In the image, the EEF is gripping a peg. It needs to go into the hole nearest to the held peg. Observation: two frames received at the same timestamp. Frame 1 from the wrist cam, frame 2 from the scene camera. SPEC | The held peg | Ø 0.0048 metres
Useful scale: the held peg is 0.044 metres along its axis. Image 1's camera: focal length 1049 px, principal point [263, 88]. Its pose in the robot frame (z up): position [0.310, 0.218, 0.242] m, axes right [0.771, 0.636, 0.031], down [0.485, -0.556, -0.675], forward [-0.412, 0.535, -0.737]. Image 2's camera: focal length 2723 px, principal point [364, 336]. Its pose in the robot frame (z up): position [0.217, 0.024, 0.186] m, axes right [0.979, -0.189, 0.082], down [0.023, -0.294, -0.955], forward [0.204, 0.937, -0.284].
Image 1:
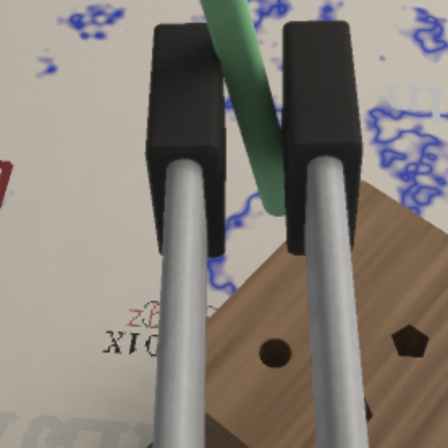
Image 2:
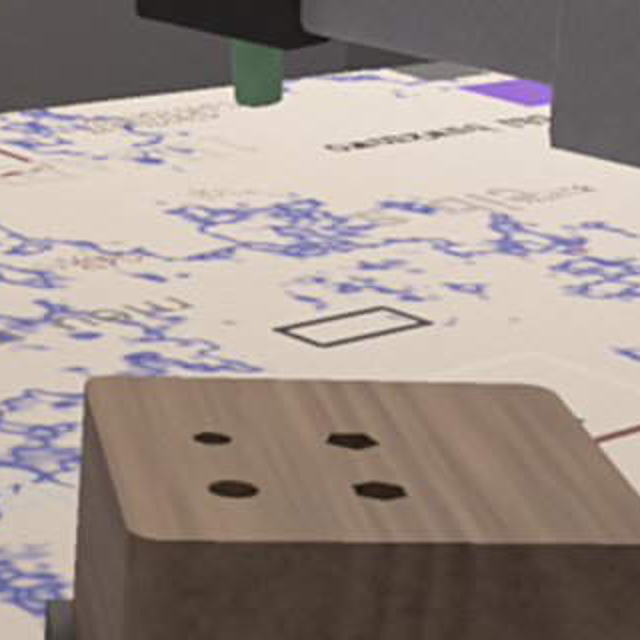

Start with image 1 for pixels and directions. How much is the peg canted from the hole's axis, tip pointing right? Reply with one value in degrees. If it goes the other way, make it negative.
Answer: 12

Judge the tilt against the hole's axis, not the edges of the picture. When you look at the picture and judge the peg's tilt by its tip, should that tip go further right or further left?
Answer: The tip should go further left.

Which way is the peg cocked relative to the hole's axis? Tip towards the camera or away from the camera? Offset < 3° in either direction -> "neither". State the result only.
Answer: neither
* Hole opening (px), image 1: [274, 353]
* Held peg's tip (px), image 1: [280, 201]
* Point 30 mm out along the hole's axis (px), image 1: [283, 248]
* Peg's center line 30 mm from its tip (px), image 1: [235, 43]
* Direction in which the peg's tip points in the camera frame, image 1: [0.18, 0.66, 0.73]
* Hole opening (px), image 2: [233, 489]
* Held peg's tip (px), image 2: [259, 98]
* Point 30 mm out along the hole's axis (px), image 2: [253, 208]
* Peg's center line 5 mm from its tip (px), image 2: [255, 51]
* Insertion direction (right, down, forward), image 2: [-0.08, 0.96, 0.28]
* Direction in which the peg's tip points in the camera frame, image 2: [0.05, 0.90, 0.44]
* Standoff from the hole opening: 41.4 mm
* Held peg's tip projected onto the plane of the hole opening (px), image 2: [230, 491]
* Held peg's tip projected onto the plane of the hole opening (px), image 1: [269, 355]
